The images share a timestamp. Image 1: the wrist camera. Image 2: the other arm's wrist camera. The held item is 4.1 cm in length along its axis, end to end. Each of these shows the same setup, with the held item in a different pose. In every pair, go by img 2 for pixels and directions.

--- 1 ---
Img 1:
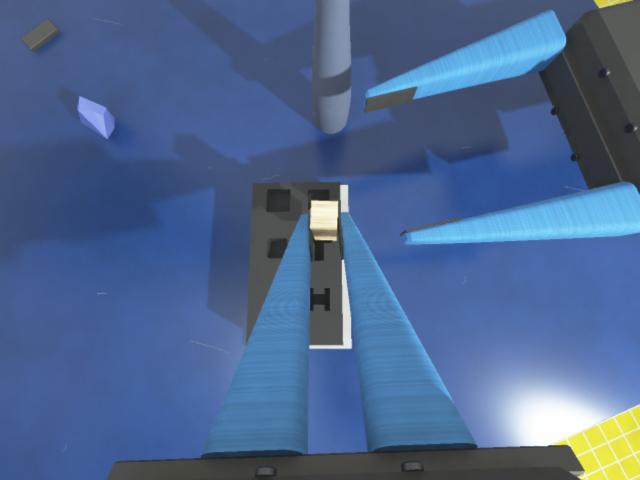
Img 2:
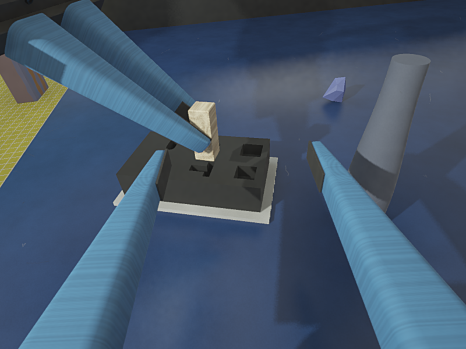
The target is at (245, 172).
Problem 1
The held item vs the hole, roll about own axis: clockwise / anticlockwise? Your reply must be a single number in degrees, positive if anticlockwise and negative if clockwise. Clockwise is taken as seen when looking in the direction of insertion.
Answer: -3

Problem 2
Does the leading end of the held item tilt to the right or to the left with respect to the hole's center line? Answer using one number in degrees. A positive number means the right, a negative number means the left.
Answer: -1

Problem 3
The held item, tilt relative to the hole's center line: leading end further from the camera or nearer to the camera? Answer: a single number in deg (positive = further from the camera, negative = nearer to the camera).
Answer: -1
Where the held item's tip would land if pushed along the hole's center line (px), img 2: (210, 174)
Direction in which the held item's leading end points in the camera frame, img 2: [0.05, 0.78, 0.62]

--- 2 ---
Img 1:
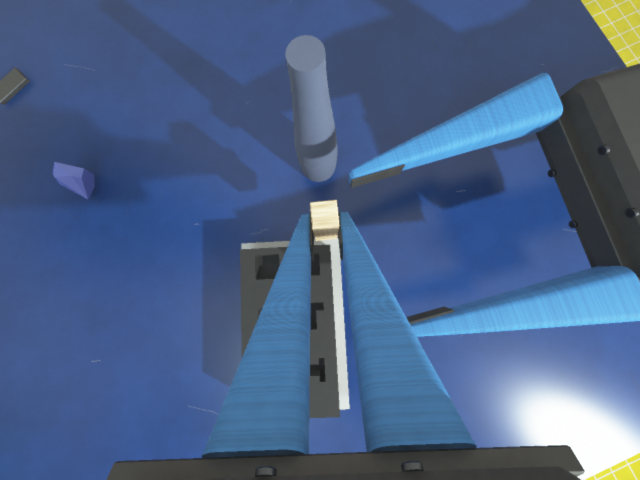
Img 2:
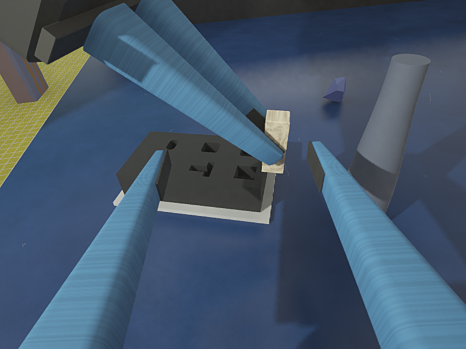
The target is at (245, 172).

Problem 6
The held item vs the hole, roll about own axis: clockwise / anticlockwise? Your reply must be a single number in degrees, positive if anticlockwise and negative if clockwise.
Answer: +3

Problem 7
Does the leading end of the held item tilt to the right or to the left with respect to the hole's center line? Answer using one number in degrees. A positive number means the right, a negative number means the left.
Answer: -3

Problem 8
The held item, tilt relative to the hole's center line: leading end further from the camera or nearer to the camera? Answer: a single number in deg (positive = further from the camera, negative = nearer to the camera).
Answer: +1
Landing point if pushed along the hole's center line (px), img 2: (271, 186)
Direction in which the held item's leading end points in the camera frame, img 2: [0.01, 0.75, 0.66]

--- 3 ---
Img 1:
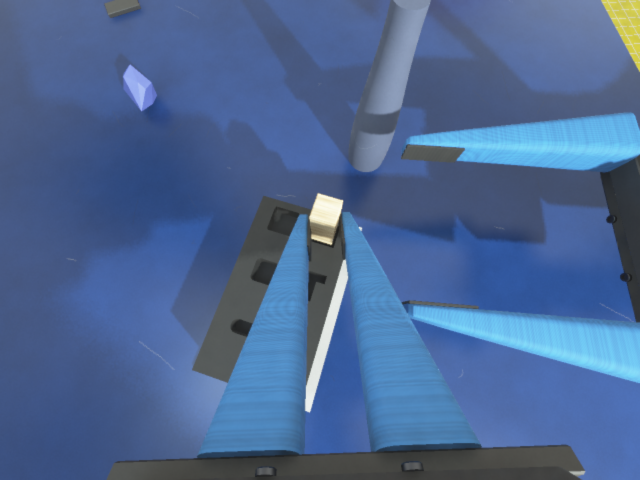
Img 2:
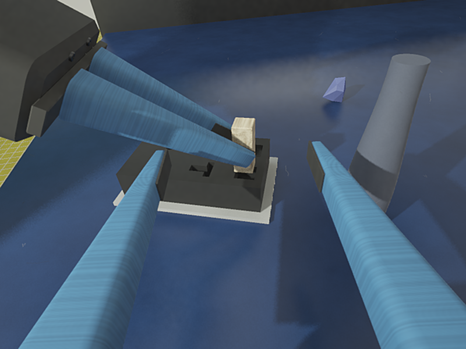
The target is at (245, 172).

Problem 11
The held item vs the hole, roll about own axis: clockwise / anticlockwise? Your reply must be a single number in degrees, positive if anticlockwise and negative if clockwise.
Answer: 0

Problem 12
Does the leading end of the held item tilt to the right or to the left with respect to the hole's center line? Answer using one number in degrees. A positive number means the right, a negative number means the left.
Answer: 0

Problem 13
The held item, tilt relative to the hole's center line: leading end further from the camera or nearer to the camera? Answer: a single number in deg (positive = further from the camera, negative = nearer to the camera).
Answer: 0
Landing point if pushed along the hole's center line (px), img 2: (245, 171)
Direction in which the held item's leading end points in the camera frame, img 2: [0.05, 0.76, 0.65]

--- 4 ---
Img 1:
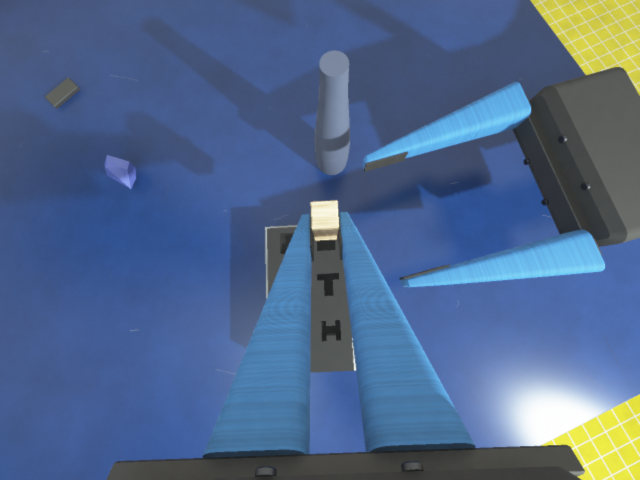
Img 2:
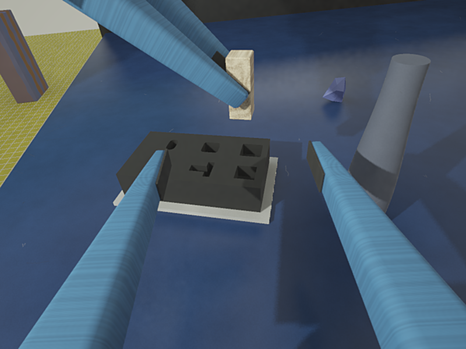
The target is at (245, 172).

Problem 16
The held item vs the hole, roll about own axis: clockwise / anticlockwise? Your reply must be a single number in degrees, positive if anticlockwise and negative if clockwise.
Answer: 0

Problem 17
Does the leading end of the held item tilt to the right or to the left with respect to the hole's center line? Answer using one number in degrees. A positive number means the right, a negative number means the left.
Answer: 0

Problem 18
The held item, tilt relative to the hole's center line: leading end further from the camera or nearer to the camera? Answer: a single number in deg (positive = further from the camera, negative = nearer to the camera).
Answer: 0
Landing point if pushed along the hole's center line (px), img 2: (244, 172)
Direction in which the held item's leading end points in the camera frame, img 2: [0.06, 0.77, 0.64]
